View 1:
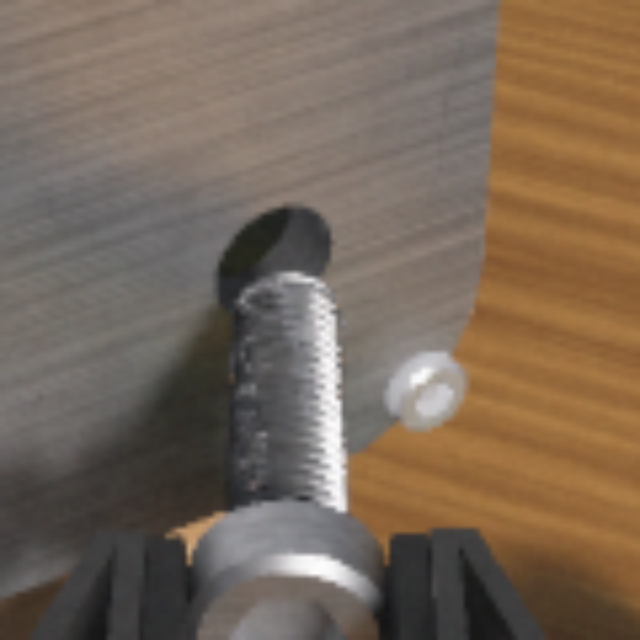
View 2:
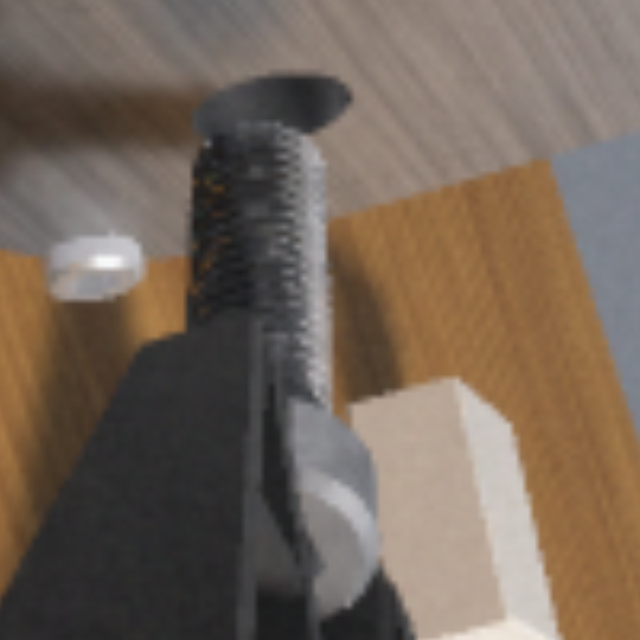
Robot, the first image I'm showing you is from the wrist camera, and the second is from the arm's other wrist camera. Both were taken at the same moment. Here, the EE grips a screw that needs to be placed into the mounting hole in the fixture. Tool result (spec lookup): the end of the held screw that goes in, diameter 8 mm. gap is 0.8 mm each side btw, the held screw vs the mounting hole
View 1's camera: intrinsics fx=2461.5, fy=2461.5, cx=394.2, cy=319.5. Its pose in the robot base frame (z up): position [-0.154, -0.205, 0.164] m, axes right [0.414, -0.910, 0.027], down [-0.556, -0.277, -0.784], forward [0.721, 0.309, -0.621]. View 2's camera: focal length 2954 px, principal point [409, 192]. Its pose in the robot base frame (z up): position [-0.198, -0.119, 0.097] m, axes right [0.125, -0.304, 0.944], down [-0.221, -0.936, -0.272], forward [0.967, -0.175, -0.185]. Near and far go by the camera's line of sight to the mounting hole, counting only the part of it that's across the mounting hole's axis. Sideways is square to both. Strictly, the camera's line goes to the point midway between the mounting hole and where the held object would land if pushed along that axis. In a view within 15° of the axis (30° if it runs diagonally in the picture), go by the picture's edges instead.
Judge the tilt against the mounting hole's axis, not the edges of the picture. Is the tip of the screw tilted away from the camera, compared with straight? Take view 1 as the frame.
Yes
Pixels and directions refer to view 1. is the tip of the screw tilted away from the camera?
yes
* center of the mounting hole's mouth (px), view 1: [274, 263]
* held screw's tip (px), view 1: [287, 314]
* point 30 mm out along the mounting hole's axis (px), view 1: [511, 512]
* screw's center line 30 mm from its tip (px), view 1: [288, 617]
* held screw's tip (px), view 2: [258, 173]
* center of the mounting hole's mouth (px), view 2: [271, 110]
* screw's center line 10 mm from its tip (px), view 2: [257, 282]
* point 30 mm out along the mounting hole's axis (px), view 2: [361, 595]
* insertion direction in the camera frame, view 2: [-0.18, -0.90, 0.39]
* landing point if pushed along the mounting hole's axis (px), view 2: [246, 106]
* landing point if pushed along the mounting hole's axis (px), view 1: [257, 281]
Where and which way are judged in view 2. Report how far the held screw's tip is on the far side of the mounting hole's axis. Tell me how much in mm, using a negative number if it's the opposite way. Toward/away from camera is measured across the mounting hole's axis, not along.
-1.1
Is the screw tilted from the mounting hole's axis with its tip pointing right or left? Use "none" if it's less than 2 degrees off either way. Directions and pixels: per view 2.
right
